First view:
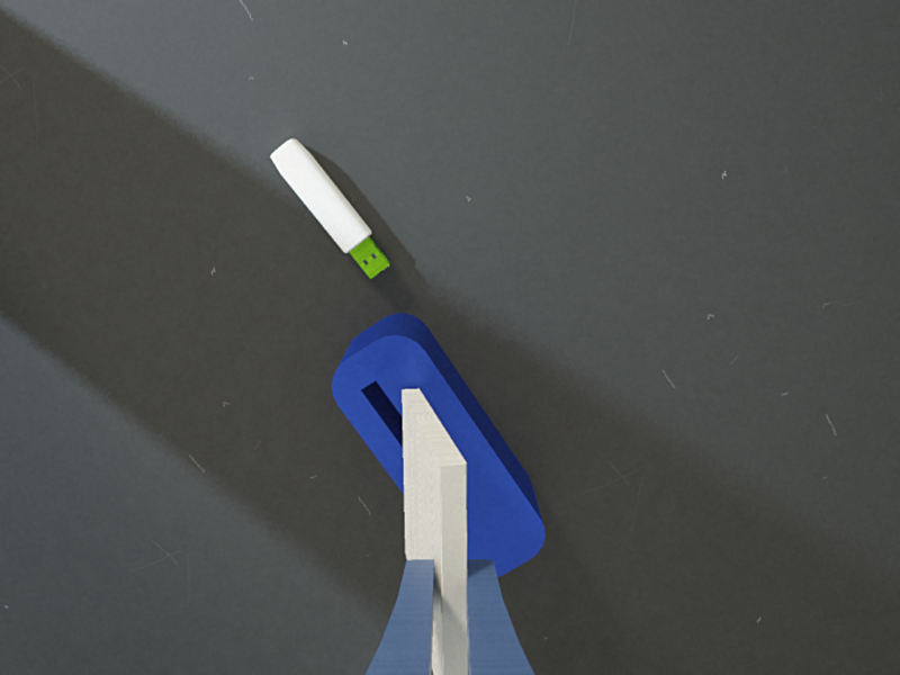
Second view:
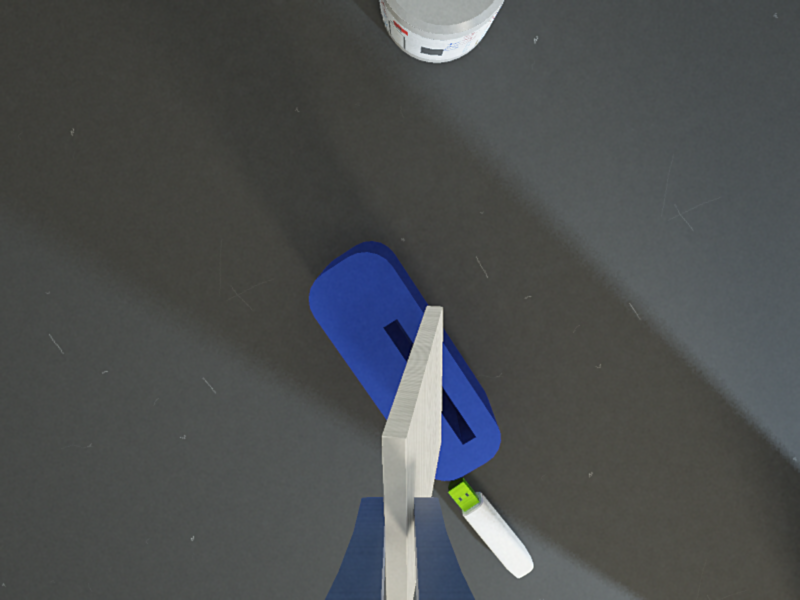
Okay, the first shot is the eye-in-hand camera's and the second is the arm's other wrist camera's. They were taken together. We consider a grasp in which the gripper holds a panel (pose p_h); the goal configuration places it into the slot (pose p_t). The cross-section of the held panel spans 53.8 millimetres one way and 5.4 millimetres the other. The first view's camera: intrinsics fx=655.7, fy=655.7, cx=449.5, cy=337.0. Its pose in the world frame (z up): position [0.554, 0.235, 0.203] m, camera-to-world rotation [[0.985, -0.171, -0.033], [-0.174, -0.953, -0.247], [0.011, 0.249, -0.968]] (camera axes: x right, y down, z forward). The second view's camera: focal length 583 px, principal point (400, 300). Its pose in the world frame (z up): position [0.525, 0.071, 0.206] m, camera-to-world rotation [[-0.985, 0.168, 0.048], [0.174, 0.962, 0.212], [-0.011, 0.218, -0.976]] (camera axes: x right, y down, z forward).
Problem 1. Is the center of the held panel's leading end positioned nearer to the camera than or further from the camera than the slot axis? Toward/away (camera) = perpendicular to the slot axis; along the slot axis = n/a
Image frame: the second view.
Nearer
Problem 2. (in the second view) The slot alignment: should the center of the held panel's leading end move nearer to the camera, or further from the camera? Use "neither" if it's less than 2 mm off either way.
Further
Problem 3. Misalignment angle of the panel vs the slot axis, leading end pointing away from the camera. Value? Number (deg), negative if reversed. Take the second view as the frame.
-7
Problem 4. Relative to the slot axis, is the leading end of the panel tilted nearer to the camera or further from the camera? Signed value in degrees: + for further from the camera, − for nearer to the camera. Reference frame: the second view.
-7
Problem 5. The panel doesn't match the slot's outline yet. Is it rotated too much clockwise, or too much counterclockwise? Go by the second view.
It's rotated too much clockwise.
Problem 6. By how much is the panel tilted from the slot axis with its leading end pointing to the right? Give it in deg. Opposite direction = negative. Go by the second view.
10
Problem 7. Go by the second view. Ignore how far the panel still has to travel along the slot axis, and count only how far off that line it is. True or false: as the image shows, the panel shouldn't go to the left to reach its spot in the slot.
False
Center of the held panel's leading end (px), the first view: (412, 471)
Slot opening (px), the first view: (415, 451)
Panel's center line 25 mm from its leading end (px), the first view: (421, 498)
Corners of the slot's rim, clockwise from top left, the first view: (360, 390), (375, 380), (468, 509), (453, 517)
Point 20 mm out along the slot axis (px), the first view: (412, 478)
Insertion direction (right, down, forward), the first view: [-0.01, -0.25, 0.97]
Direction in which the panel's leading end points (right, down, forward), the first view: [-0.17, -0.11, 0.98]
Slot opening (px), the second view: (430, 383)
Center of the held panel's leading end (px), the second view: (434, 376)
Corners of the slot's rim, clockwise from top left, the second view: (383, 327), (397, 318), (476, 437), (462, 445)
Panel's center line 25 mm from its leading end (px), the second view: (425, 413)
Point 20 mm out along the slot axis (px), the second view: (433, 404)
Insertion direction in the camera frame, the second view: [0.01, -0.22, 0.98]
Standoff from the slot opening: 0.55 cm
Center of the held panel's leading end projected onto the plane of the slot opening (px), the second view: (433, 371)
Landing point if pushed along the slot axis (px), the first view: (412, 463)
